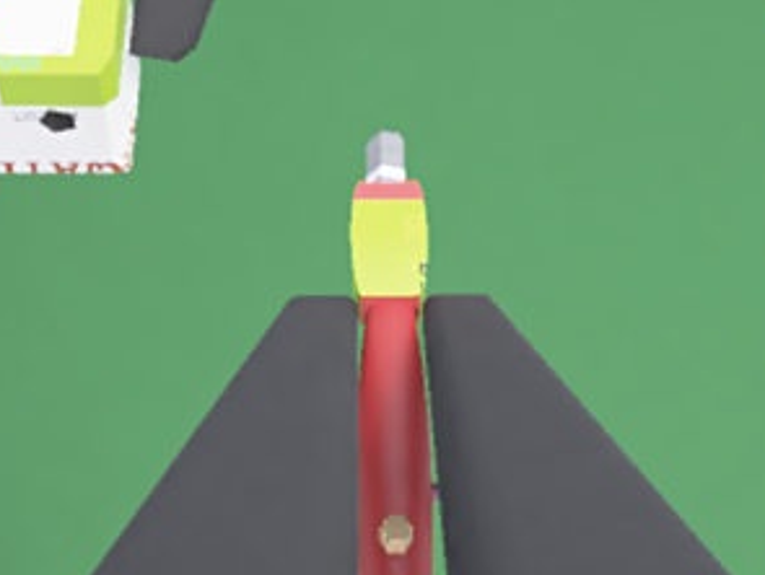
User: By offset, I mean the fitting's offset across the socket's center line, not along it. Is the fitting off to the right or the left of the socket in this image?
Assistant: The right

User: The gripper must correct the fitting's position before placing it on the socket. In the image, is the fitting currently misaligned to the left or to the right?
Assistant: To the right
